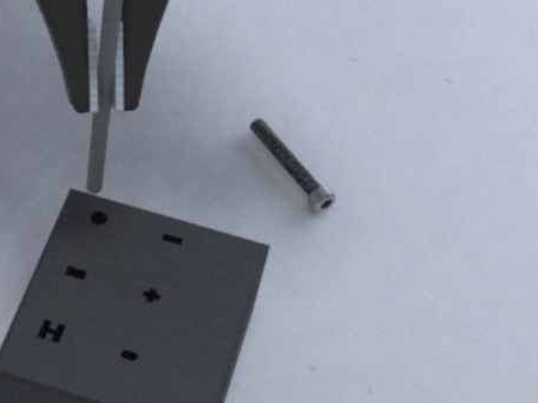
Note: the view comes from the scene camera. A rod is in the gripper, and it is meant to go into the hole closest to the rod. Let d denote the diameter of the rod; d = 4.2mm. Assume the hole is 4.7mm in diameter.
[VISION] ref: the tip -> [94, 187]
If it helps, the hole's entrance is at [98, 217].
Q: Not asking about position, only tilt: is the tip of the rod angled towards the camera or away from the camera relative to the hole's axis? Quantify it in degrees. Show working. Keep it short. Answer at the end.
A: Tip at [94, 187]
50 mm back along its center line: [108, 47]
If it were straight, that would be at [108, 47]
The difference has a component of 0.0 px towards the camera
At about 3.07 px/mm, that's 0.0 / 3.07 = 0.0 mm
Its upper end leans asin(0.0 / 50) = 0° that way
Answer: 0 deg
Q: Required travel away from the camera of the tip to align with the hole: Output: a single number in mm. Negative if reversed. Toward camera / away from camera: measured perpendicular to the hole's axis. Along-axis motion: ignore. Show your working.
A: Tip at [94, 187], hole at [98, 217]
Gap along the axis ≈ 16.3 mm
Pushed straight in, it lands at [90, 226]
Its miss has a component of 9.7 px towards the camera
Scale that way ≈ 2.93 px/mm
Offset = 9.7 / 2.93 = 3.3 mm
Answer: 3.3
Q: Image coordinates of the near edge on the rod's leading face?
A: [93, 193]
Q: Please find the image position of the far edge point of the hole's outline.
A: [99, 211]
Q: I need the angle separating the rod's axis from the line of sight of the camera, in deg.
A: 40 deg
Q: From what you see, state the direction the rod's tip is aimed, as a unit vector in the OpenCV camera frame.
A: [-0.02, 0.62, 0.78]
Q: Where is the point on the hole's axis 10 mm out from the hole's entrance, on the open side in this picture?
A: [101, 194]
